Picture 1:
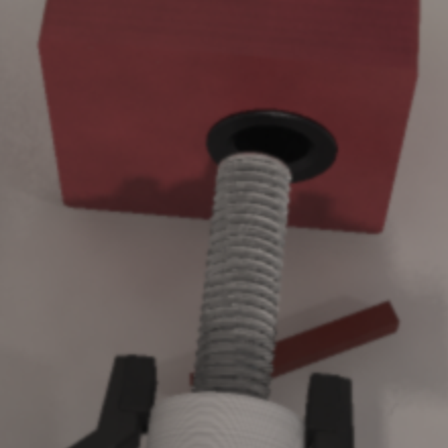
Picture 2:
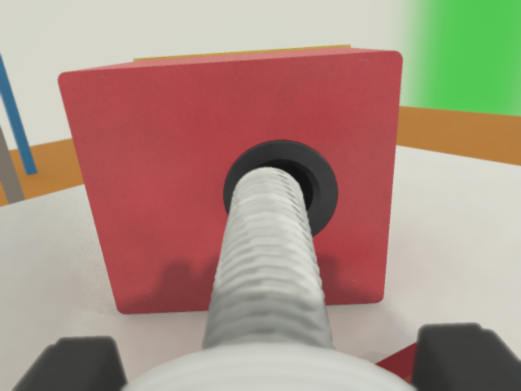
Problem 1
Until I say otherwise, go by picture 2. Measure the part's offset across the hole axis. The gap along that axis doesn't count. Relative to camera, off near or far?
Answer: Near
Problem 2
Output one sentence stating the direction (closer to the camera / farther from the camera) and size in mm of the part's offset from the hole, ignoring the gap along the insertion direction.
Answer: The part is 3.8 mm closer to the camera.
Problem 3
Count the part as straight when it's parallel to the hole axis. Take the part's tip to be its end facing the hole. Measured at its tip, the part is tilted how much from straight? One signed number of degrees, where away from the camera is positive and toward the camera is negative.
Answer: -2°
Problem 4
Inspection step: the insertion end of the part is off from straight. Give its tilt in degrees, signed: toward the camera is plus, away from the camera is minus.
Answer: 2°
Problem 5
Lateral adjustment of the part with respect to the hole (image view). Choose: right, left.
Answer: Right
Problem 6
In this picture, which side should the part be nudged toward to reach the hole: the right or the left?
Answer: It should be nudged toward the right.
